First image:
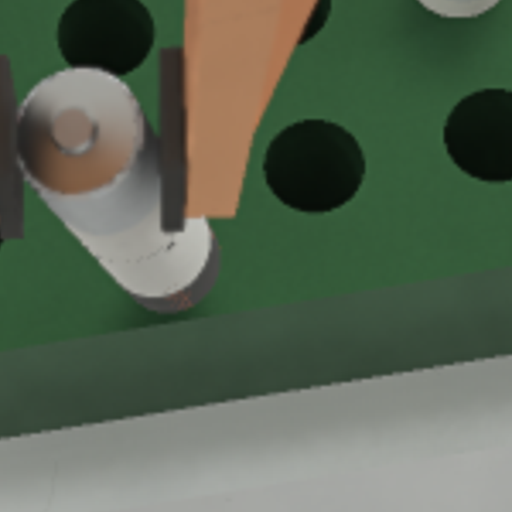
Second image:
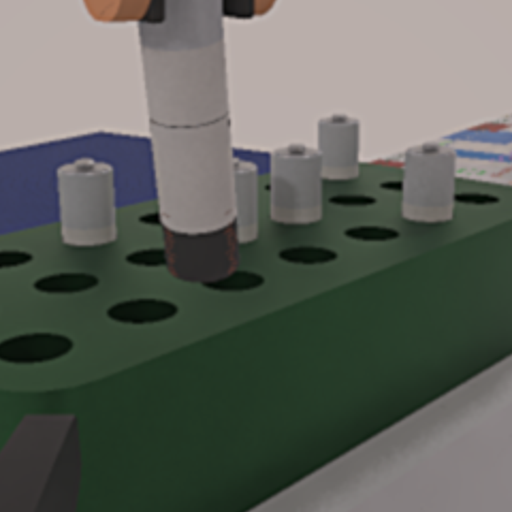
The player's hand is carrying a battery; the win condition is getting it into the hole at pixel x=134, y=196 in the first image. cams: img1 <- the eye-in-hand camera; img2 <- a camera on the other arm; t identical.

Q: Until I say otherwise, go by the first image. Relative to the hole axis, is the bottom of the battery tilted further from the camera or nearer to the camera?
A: Further
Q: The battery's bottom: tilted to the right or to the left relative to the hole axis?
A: Right
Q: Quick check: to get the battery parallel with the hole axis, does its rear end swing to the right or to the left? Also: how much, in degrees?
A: Right, 10.1 degrees
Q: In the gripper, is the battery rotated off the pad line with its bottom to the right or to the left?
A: Right
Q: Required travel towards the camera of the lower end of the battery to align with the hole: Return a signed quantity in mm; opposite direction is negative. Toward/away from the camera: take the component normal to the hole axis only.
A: -11.5
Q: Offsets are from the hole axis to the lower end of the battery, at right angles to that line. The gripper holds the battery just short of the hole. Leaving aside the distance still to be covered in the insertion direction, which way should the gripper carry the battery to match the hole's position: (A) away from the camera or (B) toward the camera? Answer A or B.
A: A
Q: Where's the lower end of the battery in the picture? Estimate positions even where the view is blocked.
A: (170, 262)
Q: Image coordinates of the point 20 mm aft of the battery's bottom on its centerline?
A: (133, 212)
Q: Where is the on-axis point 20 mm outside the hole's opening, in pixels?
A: (132, 111)
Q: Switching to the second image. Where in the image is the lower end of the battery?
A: (203, 265)
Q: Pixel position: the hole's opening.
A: (142, 310)
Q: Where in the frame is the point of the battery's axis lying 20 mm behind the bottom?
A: (191, 135)
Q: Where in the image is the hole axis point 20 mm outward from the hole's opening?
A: (136, 183)
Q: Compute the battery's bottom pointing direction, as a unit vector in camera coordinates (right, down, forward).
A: [0.06, 0.85, 0.52]
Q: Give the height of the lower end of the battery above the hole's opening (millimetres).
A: 9.5 mm
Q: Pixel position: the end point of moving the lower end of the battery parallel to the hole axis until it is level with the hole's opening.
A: (205, 327)
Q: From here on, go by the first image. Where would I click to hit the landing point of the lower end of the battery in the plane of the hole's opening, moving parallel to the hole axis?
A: (169, 295)
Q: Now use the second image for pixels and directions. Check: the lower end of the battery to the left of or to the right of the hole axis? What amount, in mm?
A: Right, 9.3 mm
